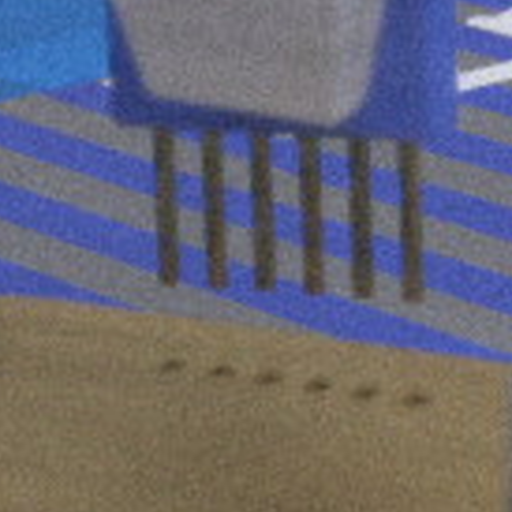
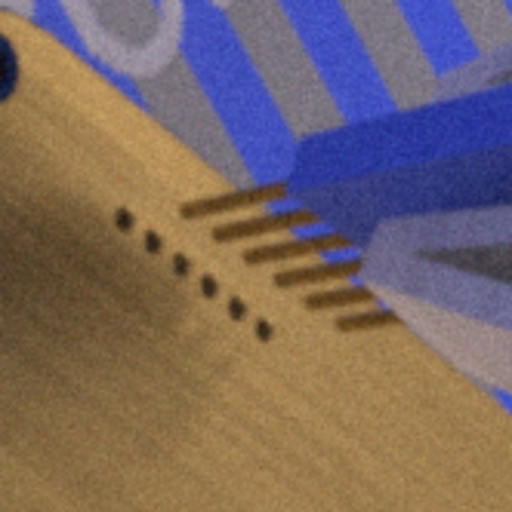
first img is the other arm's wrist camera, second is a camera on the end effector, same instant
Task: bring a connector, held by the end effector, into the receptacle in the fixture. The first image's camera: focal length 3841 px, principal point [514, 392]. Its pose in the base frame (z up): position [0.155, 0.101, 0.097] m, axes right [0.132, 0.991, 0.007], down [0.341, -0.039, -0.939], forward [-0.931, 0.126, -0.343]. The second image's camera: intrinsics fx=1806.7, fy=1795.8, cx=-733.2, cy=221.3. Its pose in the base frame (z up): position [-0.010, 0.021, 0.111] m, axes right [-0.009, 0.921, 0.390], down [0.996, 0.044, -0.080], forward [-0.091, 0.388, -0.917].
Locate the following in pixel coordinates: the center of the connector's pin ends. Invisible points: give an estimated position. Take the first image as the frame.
[289, 291]
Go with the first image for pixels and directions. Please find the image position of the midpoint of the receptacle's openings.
[291, 381]
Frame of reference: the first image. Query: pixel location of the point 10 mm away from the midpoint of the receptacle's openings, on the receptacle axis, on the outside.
[288, 180]
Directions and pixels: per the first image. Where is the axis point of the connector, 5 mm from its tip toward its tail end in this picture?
[285, 187]
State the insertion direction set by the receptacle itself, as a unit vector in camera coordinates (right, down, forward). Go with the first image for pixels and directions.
[-0.01, 0.94, 0.34]
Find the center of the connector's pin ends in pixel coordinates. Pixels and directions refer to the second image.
[264, 268]
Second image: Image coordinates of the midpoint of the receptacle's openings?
[196, 275]
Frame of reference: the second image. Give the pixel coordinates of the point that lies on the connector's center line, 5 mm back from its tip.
[345, 254]
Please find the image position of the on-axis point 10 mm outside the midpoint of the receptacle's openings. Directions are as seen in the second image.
[356, 265]
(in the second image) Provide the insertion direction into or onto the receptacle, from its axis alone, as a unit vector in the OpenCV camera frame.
[-0.39, 0.08, 0.92]
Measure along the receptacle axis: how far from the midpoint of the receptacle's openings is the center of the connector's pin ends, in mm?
4.5 mm
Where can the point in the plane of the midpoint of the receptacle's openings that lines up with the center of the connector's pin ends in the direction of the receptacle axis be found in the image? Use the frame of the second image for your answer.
[196, 273]
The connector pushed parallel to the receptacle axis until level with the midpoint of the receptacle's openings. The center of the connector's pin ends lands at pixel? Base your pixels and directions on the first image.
[291, 380]
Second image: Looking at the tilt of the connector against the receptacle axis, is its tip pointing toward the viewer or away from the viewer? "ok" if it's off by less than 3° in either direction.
ok
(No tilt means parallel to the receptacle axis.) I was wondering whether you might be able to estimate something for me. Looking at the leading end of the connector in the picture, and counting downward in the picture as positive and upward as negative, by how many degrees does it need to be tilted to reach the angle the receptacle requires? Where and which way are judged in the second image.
-6°
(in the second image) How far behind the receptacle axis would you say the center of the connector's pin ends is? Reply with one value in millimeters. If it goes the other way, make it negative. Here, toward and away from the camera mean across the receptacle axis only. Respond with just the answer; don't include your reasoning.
0.0
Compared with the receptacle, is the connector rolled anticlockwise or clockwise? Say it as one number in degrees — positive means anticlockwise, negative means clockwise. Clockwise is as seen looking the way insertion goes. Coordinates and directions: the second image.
0
